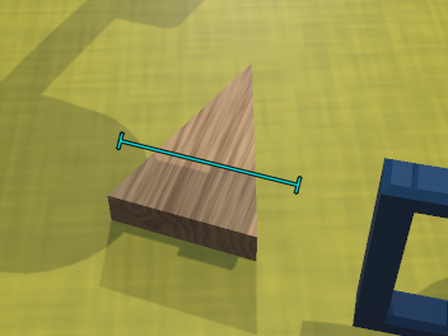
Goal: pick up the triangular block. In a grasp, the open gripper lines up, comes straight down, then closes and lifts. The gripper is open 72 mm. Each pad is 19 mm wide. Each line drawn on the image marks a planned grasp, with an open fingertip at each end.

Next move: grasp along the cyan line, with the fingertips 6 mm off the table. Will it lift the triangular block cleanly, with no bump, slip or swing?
Yes
